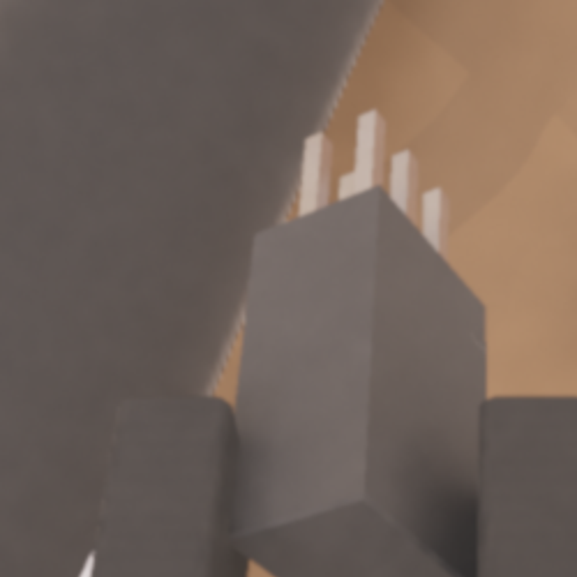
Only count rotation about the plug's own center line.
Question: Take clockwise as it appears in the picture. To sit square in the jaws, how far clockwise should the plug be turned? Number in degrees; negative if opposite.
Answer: 29

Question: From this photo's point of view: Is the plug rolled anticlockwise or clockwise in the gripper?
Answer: anticlockwise

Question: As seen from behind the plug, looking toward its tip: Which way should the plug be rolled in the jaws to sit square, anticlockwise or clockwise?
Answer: clockwise

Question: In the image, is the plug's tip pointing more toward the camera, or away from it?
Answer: away
